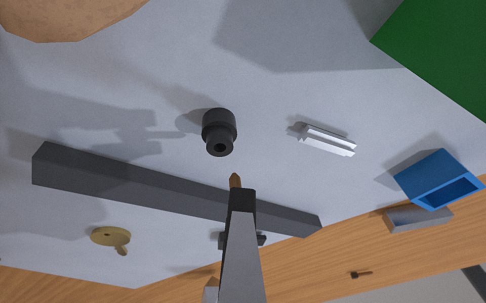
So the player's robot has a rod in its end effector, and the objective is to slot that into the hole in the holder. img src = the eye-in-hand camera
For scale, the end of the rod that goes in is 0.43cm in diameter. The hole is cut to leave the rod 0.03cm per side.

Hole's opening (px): [219, 147]
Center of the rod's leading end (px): [234, 174]
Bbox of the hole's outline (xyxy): [213, 143, 226, 152]
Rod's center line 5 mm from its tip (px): [235, 184]
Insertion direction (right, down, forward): [-0.09, -0.70, 0.71]
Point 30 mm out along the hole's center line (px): [222, 222]
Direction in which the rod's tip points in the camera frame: [-0.10, -0.62, 0.77]
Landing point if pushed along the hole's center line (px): [232, 157]
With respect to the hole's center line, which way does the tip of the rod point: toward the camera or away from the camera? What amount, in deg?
Away, 6 degrees
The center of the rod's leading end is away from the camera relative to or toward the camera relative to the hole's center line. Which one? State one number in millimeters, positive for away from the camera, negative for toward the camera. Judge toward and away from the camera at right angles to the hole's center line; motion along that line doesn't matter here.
5.8
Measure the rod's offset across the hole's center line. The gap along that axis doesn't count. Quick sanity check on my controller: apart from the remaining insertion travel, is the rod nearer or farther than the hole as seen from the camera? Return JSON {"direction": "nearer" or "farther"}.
{"direction": "farther"}
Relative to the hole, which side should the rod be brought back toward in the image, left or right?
Left
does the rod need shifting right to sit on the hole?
no
